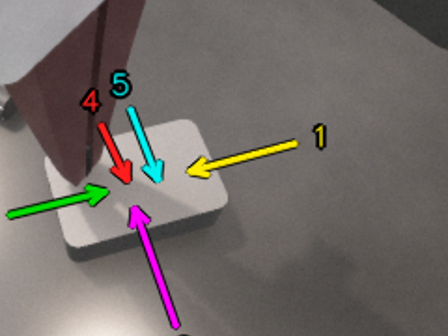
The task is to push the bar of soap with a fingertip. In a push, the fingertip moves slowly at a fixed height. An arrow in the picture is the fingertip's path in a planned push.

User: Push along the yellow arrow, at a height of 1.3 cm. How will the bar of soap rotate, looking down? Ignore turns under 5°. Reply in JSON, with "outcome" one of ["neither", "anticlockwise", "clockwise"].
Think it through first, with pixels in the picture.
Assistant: The push goes from (295, 143) to (190, 171).
In the picture, it goes mostly left.
The center of mass is at (133, 189).
The push's line passes through the center of mass.
Pushing left, through the center of mass, slides it with almost no turn.
Answer: {"outcome": "neither"}
